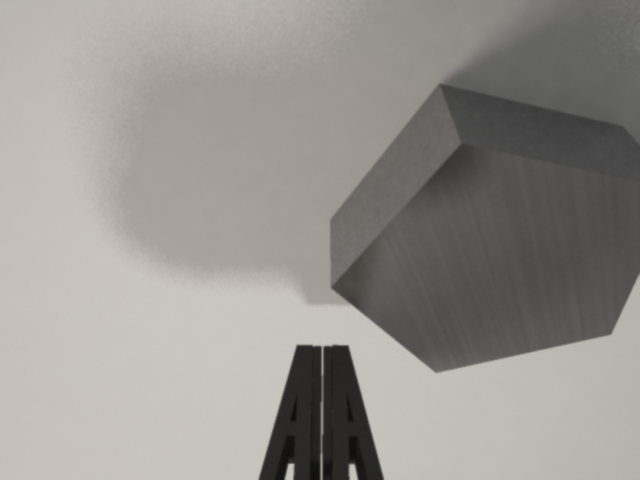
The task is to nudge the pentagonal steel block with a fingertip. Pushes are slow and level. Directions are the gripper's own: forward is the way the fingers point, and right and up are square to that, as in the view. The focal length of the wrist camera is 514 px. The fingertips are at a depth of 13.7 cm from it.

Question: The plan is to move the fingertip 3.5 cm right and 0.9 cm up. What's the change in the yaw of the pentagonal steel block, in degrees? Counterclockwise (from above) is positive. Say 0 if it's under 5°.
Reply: 24
